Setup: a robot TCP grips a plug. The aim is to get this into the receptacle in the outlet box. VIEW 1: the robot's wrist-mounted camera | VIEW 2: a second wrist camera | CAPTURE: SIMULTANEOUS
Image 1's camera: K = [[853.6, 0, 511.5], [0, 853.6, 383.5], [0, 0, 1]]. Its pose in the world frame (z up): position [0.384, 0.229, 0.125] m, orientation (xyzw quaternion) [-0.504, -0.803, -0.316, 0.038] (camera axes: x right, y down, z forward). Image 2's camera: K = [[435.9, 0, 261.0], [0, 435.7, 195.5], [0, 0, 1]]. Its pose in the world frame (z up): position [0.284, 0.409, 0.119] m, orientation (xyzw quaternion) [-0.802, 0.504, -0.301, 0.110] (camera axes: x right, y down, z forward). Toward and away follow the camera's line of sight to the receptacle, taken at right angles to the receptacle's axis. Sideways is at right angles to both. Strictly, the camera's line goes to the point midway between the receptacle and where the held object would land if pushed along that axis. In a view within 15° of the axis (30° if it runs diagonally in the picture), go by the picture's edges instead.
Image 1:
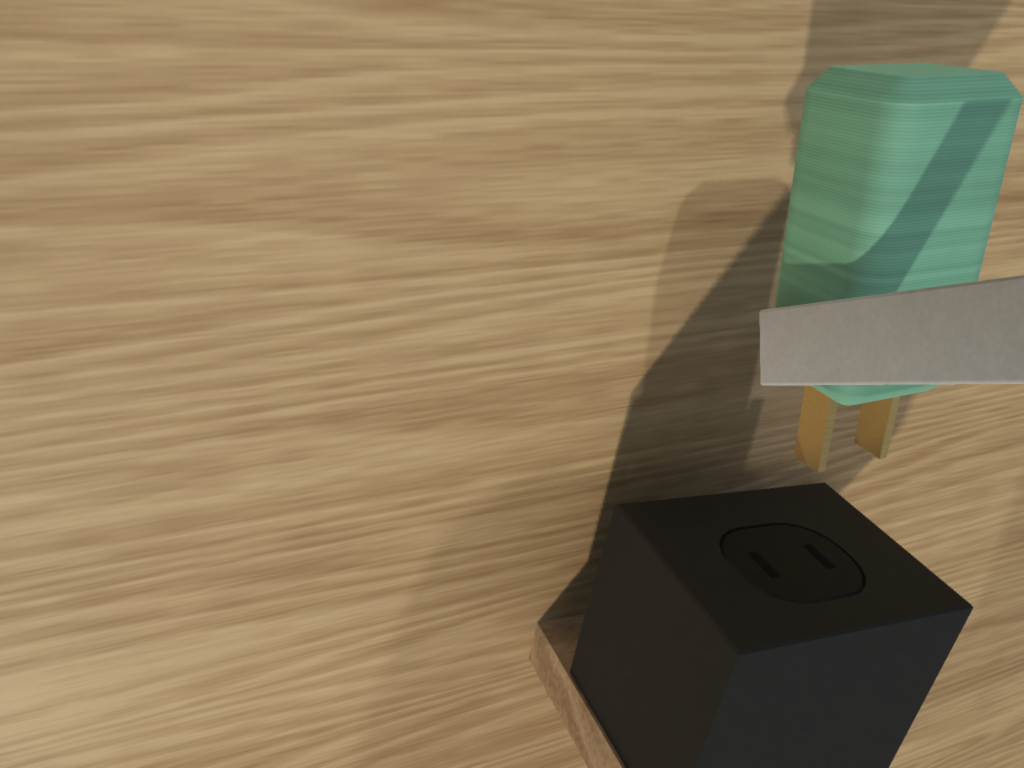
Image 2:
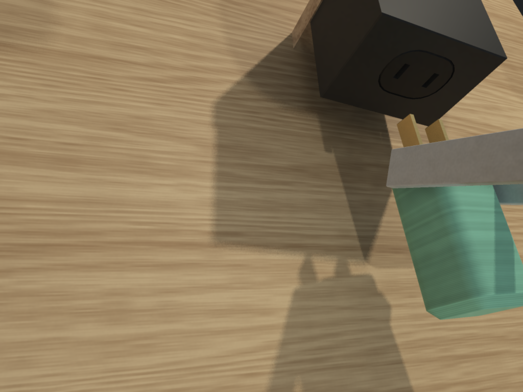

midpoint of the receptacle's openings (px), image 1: (792, 560)
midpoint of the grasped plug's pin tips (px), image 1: (839, 458)
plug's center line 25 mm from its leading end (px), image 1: (866, 321)
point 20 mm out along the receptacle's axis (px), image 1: (829, 466)
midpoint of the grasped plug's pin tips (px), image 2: (419, 121)
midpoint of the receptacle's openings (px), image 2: (416, 76)
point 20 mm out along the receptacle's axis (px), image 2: (428, 119)
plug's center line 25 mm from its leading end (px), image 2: (441, 189)
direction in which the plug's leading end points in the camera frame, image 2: [-0.14, -0.91, 0.39]
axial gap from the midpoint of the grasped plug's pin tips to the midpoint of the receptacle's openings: 20.7 mm
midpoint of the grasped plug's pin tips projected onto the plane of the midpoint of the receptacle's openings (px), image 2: (406, 76)
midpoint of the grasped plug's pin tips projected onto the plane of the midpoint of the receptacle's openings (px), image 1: (801, 554)
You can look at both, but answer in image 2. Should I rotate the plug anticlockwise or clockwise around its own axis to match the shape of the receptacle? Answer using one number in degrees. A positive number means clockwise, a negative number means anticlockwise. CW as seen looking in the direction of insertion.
-3
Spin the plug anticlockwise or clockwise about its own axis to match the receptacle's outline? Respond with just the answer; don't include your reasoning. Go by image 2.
anticlockwise
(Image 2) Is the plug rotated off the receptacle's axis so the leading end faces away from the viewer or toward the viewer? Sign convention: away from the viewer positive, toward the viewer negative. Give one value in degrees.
-9
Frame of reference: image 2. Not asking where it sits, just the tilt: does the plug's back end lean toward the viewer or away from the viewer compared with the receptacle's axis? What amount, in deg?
9° away
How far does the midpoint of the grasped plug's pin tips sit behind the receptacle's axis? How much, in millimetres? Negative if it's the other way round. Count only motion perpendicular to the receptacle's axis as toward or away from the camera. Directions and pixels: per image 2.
-1.6
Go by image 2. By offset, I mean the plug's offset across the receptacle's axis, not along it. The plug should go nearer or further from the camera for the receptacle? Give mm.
Further, 1.6 mm.
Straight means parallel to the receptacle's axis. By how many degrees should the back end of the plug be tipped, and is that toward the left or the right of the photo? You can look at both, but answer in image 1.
9°, toward the right.
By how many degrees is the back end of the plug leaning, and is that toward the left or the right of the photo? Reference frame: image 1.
9°, toward the left.
